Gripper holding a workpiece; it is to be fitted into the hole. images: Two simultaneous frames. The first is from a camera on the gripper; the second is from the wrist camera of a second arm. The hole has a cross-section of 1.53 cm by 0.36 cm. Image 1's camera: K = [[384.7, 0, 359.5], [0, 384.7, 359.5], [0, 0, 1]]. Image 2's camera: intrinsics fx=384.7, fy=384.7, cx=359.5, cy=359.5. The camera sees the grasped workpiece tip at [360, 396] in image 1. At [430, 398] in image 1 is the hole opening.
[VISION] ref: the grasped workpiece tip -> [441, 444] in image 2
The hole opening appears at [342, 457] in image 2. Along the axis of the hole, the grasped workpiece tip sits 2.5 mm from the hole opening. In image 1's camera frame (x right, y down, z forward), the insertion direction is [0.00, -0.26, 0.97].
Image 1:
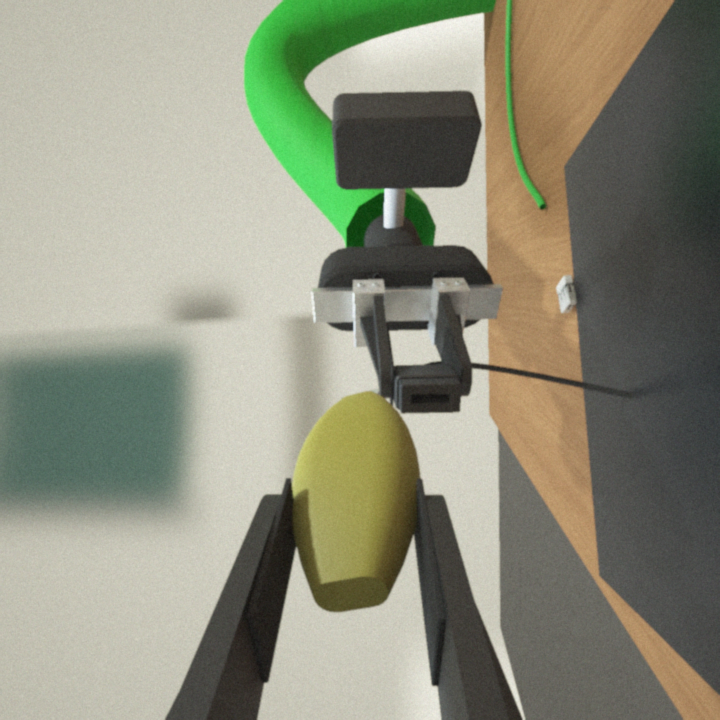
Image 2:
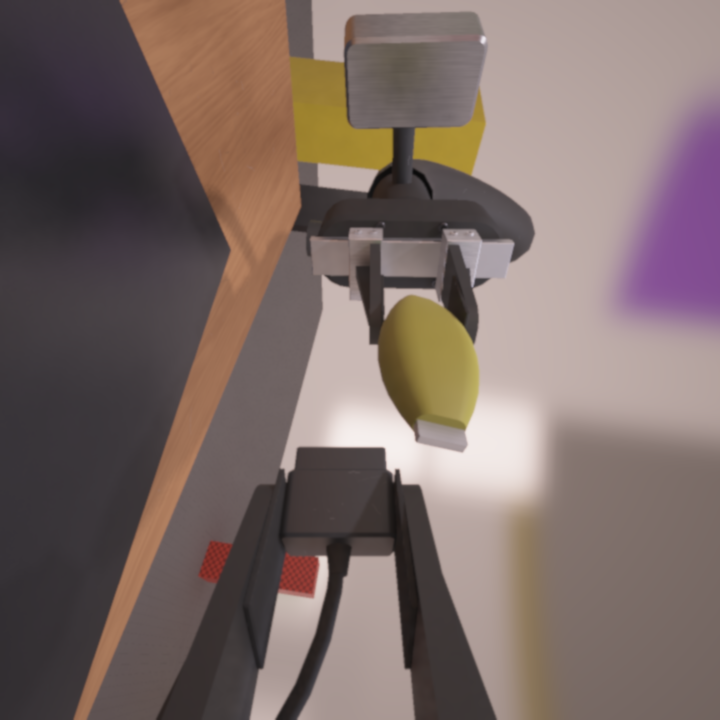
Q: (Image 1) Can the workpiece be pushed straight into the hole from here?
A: No. Swing the workpiece's back end 4° right and 9° to the near side, pivoting on its tip. Turn it 16° clockwise, as seen from its back end. Shift the workpiece 26.7 mm right and 9.6 mm to the far side. Then guide it straight in.
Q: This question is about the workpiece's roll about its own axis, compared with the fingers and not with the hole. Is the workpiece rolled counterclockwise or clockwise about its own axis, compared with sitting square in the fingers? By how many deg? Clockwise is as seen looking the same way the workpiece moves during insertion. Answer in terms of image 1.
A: Counterclockwise, 16°
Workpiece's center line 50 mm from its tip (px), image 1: [355, 488]
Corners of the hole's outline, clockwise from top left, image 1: [411, 395], [450, 394], [449, 402], [411, 403]
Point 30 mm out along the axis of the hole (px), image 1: [447, 431]
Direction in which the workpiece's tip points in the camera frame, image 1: [0.03, -0.42, 0.91]
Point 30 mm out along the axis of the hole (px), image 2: [344, 376]
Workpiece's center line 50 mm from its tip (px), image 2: [424, 344]
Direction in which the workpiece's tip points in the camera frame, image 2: [-0.04, 0.60, -0.80]
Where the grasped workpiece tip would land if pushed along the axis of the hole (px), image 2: [443, 452]
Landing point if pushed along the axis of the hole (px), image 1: [360, 394]
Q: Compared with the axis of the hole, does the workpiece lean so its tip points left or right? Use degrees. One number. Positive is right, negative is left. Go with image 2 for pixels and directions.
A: -1
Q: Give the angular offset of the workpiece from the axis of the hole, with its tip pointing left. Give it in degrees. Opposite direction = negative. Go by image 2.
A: 1
